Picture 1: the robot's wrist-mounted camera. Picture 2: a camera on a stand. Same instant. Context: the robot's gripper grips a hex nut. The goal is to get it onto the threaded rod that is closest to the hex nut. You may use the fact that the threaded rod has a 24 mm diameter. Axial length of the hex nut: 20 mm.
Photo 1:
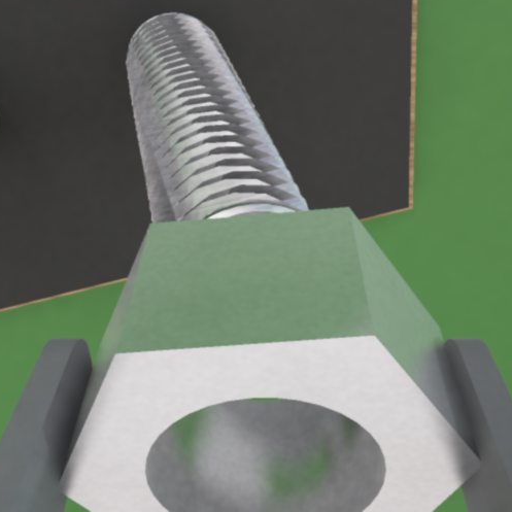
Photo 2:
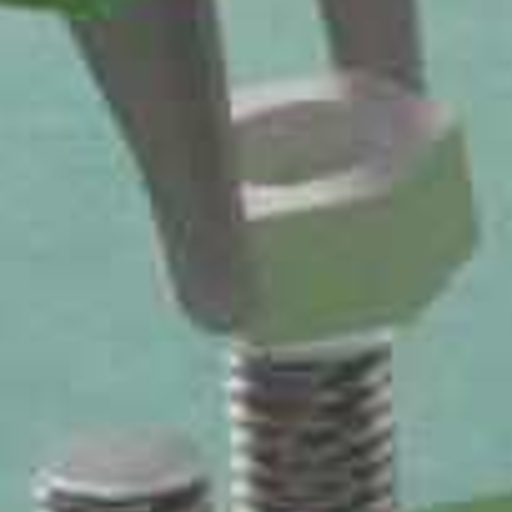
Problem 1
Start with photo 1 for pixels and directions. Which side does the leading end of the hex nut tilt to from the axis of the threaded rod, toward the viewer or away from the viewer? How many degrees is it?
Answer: 3° away

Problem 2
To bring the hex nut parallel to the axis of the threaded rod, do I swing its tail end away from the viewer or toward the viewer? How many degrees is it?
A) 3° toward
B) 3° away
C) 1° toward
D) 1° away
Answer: B

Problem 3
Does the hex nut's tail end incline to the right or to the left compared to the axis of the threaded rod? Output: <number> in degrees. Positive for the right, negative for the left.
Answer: -13

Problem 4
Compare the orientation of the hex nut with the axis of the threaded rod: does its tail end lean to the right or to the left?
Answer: left

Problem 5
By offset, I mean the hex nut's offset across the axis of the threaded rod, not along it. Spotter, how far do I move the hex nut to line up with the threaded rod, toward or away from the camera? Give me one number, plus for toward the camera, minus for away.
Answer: +3 mm
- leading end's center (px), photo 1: x=265, y=337
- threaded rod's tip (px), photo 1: x=250, y=278
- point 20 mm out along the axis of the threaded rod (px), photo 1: x=288, y=387
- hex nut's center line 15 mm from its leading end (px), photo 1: x=265, y=433
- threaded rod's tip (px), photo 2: x=307, y=327
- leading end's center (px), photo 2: x=323, y=270
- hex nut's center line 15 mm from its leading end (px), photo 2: x=305, y=176
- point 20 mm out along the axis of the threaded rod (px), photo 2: x=300, y=190
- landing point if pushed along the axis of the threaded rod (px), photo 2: x=326, y=330
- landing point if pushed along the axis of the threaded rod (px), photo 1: x=251, y=295

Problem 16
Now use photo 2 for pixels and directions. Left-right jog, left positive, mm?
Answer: 3 mm

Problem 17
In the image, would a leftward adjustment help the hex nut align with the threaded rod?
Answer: Yes
